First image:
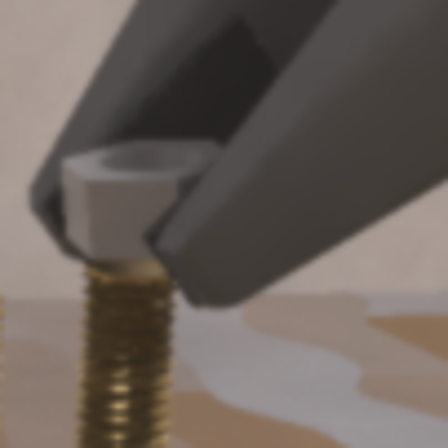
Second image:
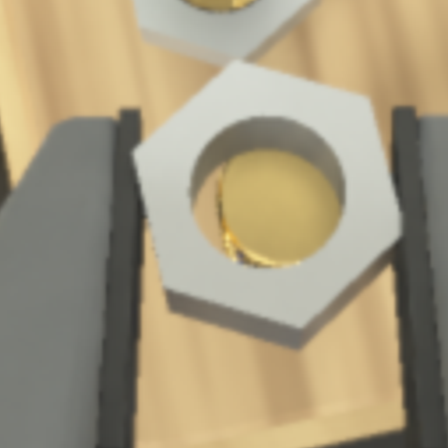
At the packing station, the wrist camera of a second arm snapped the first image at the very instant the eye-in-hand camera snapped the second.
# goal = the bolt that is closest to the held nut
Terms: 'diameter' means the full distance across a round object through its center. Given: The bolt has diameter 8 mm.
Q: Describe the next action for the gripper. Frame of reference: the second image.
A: Tilt the held nut's tail end 9° toward the bottom of the picture, pivoting on its lower end. Move the held nut 1.1 mm to the right and 1.5 mm toward the top of the picture. Then guide it straight on.
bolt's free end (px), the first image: (131, 267)
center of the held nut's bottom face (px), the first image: (155, 241)
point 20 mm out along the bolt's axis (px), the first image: (145, 23)
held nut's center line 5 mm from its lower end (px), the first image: (151, 181)
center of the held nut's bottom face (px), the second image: (267, 221)
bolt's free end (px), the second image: (285, 197)
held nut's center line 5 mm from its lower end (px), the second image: (267, 199)
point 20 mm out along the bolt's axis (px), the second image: (291, 158)
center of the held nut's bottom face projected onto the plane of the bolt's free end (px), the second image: (266, 225)
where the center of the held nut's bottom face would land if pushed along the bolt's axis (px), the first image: (154, 268)
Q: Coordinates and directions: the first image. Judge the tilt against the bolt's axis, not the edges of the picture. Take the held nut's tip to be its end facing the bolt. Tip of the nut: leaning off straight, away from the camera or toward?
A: Away
